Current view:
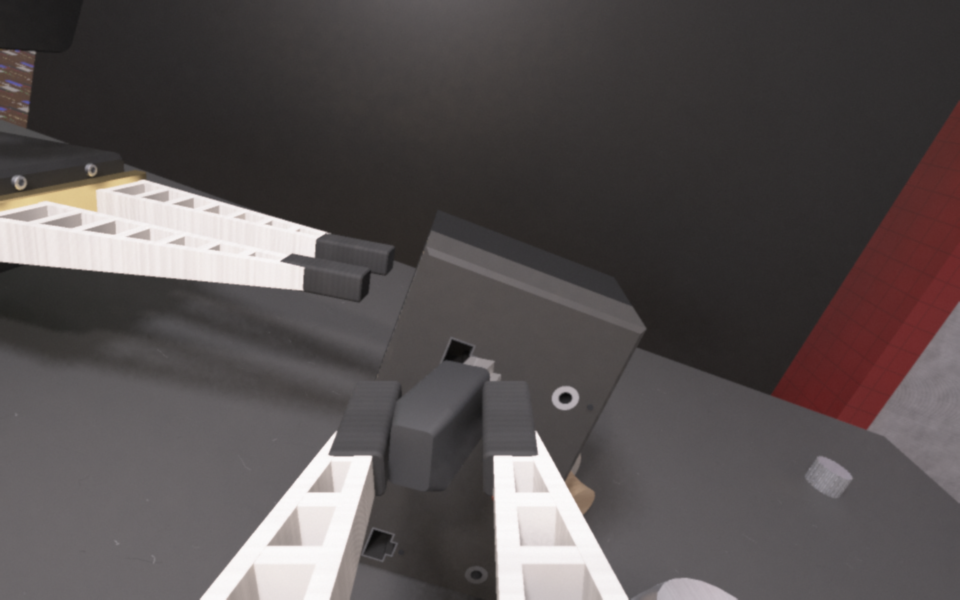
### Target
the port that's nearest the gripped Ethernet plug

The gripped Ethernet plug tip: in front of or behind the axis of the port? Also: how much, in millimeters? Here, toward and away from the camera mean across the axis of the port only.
5.9 mm in front
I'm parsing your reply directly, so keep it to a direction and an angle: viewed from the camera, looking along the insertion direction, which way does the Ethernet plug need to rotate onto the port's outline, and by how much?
clockwise 16.8°
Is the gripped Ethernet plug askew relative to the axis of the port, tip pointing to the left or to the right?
right
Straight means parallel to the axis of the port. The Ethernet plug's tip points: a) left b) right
b
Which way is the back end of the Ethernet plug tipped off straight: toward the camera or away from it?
The back end is tipped toward the camera.
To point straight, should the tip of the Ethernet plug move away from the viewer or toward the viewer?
toward
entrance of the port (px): [455, 359]
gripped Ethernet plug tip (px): [480, 379]
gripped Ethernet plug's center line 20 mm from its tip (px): [456, 406]
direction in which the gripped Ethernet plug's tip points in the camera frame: [0.29, -0.20, 0.94]
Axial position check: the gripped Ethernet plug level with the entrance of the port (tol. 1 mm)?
no
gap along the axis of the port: 22.8 mm
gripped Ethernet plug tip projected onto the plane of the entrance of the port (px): [480, 342]
